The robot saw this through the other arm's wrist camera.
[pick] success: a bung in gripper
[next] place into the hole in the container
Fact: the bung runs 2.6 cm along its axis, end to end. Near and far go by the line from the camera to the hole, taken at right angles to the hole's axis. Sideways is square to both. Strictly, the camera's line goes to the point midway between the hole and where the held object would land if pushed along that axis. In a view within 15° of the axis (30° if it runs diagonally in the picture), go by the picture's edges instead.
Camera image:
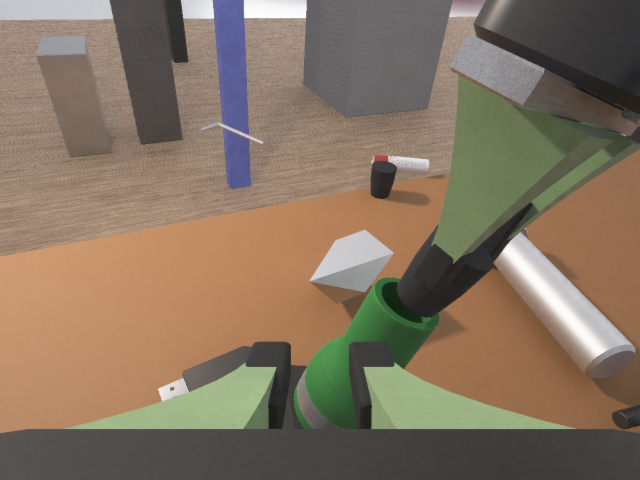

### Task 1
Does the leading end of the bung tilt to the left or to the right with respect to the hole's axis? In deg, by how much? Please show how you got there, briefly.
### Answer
Leading end at [416, 298]
10 mm back along its center line: [434, 279]
If it were straight, that would be at [431, 276]
The difference has a component of 3.4 px to the right
At about 3.19 px/mm, that's 3.4 / 3.19 = 1.1 mm
Its rear end leans asin(1.1 / 10) = 6° that way, so its leading end points to the left
Answer: left, 6°
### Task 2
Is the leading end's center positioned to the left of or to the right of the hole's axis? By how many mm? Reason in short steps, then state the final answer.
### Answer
Leading end at [416, 298], hole at [406, 301]
Gap along the axis ≈ 3.7 mm
Pushed straight in, it lands at [411, 306]
Its miss has a component of 6.3 px to the right
Scale that way ≈ 3.0 px/mm
Offset = 6.3 / 3.0 = 2.1 mm
Answer: right, 2.1 mm
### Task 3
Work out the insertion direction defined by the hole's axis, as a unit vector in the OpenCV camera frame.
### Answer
[-0.37, 0.78, 0.51]
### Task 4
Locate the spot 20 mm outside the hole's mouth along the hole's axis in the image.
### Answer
[436, 258]
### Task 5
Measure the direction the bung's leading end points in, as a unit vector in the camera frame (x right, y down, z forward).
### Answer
[-0.44, 0.70, 0.56]
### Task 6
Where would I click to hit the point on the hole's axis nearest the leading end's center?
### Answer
[412, 293]
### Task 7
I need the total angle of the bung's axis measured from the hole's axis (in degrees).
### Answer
6°
